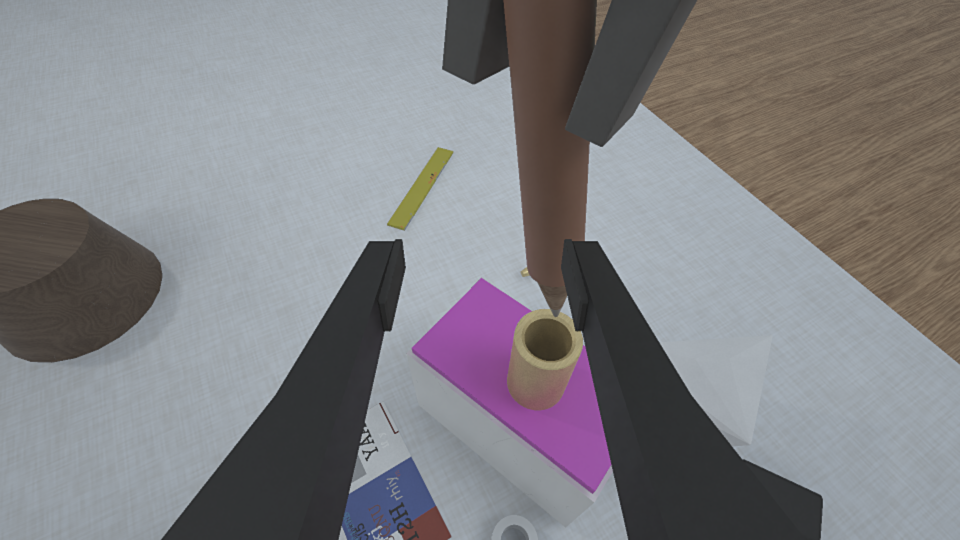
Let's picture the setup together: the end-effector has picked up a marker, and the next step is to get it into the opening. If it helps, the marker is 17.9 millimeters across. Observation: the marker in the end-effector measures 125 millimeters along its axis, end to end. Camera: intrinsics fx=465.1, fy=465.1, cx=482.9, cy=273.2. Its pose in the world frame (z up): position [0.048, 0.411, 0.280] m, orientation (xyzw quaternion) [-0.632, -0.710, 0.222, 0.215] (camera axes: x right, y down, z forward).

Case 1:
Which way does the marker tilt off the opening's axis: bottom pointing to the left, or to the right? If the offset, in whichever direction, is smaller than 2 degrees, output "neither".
Right

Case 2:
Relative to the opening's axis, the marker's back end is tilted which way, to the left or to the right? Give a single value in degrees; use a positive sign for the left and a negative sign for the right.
+10
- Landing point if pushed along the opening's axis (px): (549, 335)
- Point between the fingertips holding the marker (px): (539, 92)
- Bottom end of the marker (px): (555, 315)

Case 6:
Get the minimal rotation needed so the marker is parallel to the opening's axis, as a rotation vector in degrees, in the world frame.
[-9, 4, 0]
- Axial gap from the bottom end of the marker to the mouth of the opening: 16 mm
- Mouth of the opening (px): (548, 337)
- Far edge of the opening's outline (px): (554, 318)

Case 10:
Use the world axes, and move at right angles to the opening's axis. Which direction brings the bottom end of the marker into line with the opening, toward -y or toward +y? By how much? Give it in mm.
0 mm
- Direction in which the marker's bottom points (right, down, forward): [0.13, 0.65, 0.75]

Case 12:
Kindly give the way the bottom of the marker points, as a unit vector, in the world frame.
[0.07, 0.16, -0.98]

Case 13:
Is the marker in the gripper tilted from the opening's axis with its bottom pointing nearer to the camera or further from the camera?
Nearer
